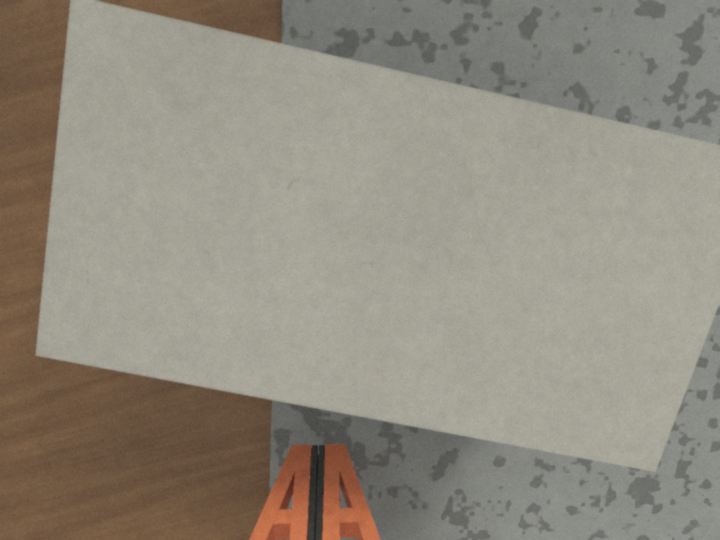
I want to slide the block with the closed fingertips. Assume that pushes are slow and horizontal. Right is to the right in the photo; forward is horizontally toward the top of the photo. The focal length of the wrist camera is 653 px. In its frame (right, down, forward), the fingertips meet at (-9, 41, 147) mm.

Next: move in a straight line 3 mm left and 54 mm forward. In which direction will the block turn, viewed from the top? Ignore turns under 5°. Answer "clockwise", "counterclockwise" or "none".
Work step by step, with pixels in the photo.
The push goes from (318, 451) to (301, 215).
In the photo, it goes mostly up.
The center of mass is at (382, 219). Projected to the push's height, it's at (376, 200).
The push's line passes left of the center of mass.
Pushing up, left of the center of mass, turns it clockwise.
Answer: clockwise
